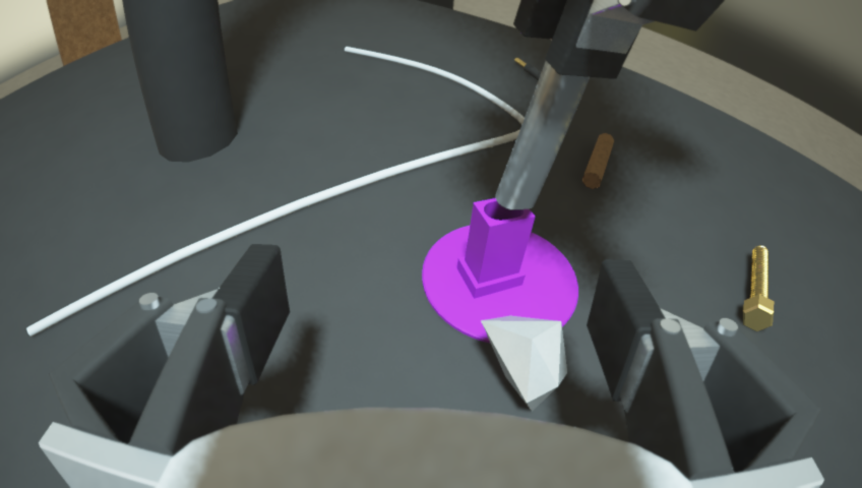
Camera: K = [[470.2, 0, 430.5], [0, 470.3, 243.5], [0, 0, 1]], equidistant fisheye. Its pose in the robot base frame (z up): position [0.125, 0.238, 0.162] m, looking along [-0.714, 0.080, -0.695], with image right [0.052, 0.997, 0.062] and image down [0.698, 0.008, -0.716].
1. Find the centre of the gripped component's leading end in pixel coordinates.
(515, 199)
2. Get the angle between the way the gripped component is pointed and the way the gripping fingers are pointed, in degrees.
8
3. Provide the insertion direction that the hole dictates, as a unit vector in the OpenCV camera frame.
[-0.06, 0.72, 0.70]
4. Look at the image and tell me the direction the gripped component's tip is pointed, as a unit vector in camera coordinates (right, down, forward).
[-0.22, 0.71, 0.67]
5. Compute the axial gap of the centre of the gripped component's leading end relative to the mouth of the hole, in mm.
8.7
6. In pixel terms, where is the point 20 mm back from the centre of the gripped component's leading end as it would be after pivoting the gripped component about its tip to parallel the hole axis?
(525, 153)
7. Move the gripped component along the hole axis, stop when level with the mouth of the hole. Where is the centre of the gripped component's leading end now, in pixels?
(511, 217)
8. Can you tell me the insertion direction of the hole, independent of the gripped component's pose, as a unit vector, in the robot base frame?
[0.00, 0.00, -1.00]
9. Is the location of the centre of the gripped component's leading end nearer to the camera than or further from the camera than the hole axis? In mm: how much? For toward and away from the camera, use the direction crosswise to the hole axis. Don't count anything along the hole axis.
4.0 mm nearer
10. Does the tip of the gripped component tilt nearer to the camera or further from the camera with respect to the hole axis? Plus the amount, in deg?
3° nearer
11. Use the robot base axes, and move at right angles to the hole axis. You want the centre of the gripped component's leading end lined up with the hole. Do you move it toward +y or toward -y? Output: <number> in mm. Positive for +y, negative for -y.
-1.8
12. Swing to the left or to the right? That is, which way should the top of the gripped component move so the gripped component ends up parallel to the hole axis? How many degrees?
8° left
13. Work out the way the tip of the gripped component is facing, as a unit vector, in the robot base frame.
[0.01, -0.16, -0.99]
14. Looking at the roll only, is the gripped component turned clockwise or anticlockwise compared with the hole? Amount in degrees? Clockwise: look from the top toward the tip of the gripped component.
2° clockwise
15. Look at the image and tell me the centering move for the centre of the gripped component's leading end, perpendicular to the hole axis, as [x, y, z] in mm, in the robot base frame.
[-4.8, -1.8, 0.0]
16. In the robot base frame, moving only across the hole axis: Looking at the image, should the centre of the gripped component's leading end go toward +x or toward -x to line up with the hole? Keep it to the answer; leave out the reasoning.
-x
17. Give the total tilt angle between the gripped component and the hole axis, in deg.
9
